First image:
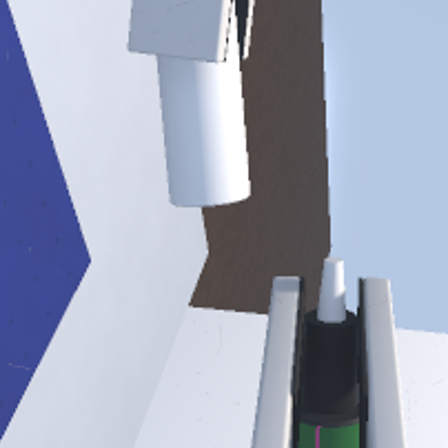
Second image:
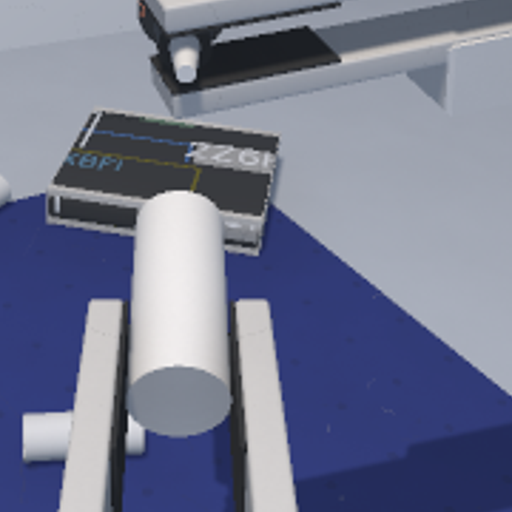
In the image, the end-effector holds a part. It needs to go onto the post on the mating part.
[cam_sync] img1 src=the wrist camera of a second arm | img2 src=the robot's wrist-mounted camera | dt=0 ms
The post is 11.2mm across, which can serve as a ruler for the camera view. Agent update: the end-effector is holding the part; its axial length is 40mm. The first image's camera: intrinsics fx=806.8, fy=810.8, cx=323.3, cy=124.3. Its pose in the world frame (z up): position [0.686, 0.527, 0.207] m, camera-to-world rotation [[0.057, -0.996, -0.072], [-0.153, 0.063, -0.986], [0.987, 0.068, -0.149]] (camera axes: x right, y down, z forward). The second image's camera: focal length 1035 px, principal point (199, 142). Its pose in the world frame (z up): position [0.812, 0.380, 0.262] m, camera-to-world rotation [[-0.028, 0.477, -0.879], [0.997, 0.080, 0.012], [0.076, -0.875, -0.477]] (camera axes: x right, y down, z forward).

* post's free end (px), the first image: (333, 259)
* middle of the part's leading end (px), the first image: (210, 198)
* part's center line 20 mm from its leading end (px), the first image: (201, 93)
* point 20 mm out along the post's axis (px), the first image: (337, 154)
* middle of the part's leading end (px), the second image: (179, 223)
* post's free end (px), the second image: (186, 74)
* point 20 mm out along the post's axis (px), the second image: (189, 130)
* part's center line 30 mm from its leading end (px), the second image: (178, 352)
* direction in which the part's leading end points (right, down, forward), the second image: [-0.01, -0.58, 0.81]
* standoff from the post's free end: 10.0 mm
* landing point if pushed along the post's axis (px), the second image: (178, 192)
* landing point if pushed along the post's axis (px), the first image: (209, 250)

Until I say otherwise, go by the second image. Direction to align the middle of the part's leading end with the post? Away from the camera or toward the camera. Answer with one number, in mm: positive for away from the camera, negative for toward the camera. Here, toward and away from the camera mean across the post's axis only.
-23.9

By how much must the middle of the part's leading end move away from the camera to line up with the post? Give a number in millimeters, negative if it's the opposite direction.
-23.9

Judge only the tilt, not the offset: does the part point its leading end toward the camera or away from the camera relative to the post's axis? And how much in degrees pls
toward, 6°

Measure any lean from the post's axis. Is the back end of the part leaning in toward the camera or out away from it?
away

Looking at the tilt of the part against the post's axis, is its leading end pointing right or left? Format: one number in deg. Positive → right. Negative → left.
+1

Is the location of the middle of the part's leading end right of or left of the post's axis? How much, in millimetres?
left, 2.1 mm
